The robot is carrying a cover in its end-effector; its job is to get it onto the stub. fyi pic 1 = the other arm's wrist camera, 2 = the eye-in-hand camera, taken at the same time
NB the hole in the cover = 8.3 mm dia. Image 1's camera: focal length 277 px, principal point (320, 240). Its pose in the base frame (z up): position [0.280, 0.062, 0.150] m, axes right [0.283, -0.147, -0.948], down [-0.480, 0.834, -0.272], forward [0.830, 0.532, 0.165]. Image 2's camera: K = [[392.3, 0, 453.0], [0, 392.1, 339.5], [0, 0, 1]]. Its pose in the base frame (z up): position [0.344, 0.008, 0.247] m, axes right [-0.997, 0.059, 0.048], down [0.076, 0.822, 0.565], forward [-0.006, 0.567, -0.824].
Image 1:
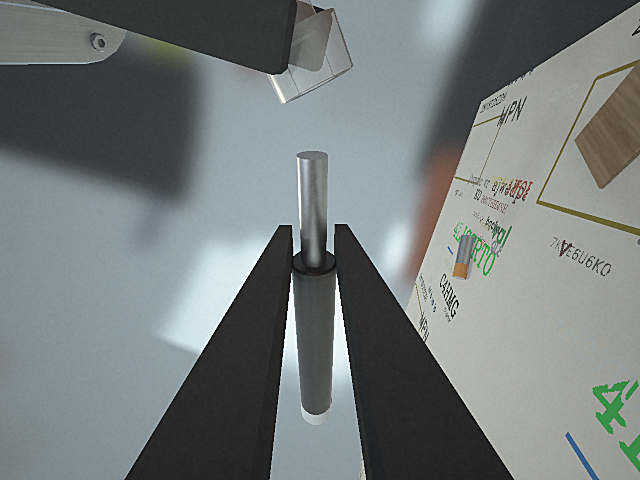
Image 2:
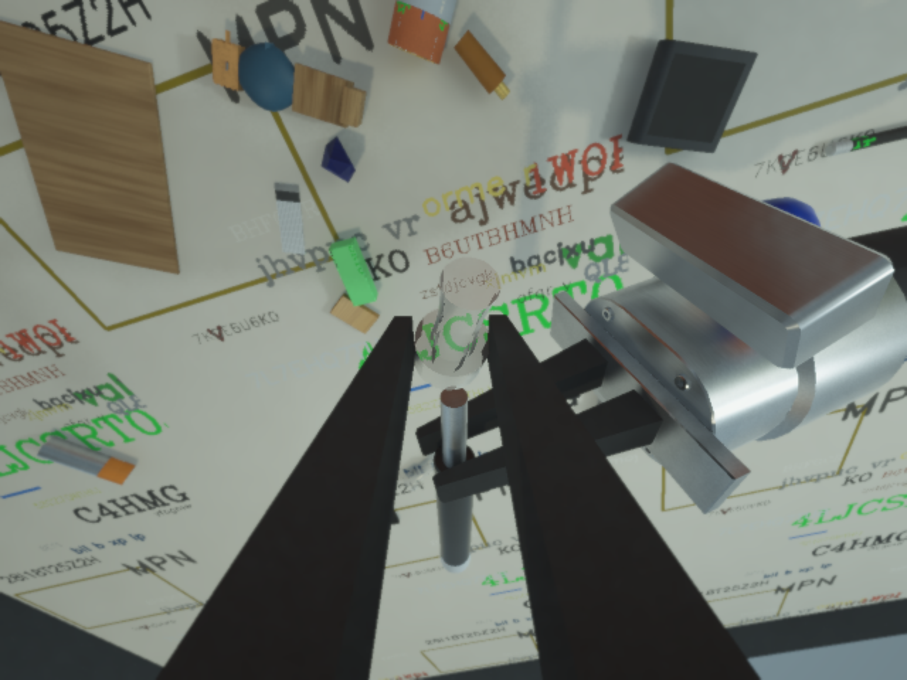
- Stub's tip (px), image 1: (312, 155)
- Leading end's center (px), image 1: (316, 86)
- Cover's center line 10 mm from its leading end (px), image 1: (295, 34)
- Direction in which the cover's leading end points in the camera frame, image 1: [0.42, 0.77, 0.48]
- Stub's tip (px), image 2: (454, 396)
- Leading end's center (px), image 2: (447, 356)
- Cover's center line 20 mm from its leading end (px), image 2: (458, 320)
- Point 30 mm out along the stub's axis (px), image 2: (453, 309)
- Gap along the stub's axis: 15 mm
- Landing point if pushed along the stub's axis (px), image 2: (448, 394)
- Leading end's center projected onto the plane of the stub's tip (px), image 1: (317, 153)
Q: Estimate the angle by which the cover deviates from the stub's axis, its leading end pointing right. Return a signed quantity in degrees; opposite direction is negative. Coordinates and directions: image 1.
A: +25
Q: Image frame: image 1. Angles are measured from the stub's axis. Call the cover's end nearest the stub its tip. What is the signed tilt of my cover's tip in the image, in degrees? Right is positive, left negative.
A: 25°
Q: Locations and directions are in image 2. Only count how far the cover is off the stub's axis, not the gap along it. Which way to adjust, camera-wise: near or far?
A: Near.
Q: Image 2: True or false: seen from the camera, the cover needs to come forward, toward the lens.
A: True
